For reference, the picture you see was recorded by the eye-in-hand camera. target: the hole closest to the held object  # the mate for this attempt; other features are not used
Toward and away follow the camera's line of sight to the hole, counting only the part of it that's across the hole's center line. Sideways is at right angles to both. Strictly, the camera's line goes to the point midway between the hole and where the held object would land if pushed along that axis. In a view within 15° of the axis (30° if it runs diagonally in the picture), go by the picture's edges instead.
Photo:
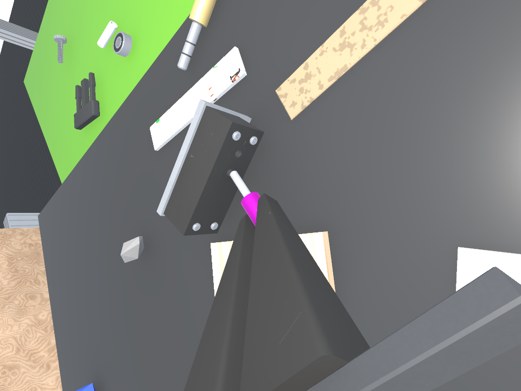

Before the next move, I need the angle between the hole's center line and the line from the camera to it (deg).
50 degrees
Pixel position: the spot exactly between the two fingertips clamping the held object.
(258, 210)
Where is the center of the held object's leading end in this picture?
(232, 172)
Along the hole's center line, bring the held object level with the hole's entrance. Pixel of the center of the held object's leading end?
(232, 172)
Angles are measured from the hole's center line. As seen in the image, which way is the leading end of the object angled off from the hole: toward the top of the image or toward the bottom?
top
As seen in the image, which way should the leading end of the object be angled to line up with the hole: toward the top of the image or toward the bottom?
bottom
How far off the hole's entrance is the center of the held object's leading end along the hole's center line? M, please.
0.0007 m
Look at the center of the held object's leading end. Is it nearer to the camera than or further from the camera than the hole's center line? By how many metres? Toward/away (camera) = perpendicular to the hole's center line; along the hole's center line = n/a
Further, 0.0011 m
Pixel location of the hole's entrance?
(230, 172)
